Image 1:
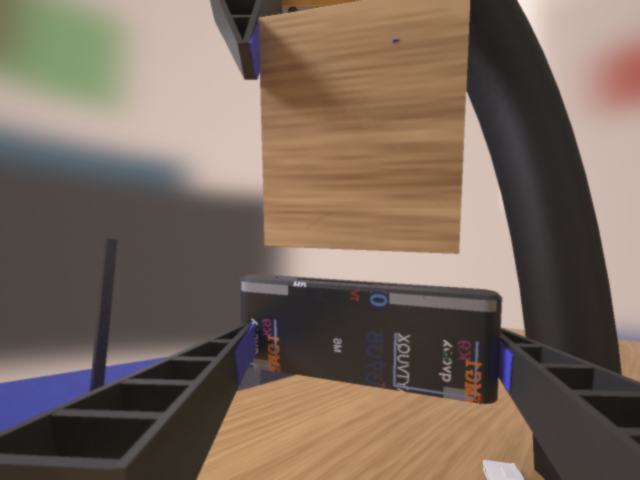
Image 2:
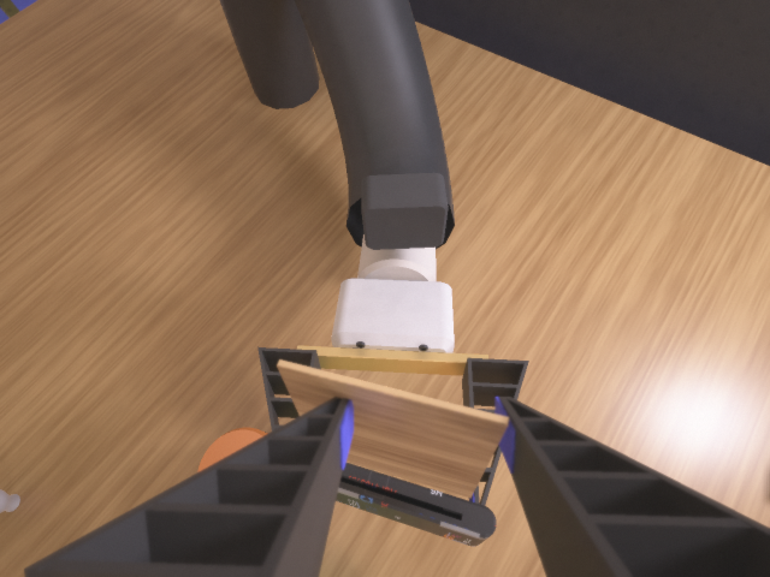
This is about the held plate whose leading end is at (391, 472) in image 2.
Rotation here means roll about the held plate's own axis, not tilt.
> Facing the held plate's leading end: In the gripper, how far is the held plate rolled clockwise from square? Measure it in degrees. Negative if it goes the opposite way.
-14
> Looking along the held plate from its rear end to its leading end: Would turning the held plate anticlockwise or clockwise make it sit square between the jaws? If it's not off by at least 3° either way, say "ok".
anticlockwise
